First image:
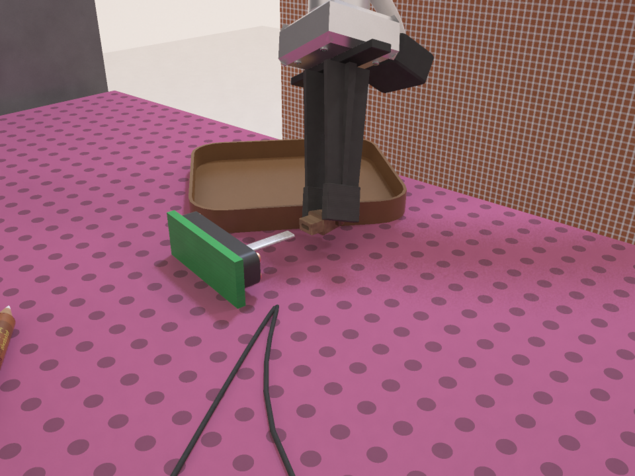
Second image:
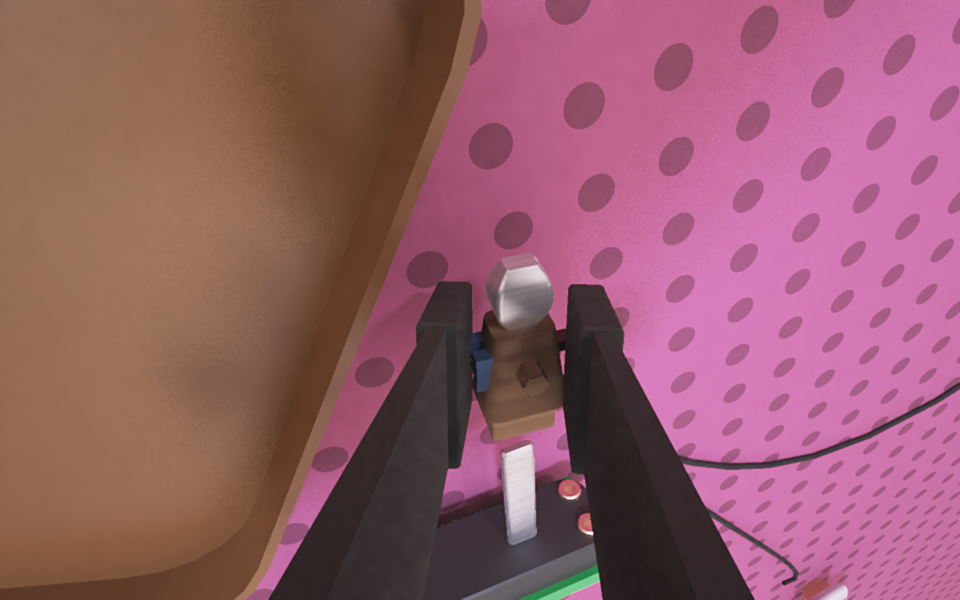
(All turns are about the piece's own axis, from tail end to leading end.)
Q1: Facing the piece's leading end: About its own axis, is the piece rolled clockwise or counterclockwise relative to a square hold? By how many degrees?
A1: Clockwise, 20 degrees
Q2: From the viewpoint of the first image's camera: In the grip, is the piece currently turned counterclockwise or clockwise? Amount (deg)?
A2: Clockwise, 20 degrees
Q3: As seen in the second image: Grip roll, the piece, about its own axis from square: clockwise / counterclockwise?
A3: Counterclockwise
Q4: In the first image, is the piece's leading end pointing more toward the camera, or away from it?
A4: Toward
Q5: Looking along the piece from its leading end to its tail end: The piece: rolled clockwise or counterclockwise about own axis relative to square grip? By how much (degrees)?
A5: Clockwise, 20 degrees
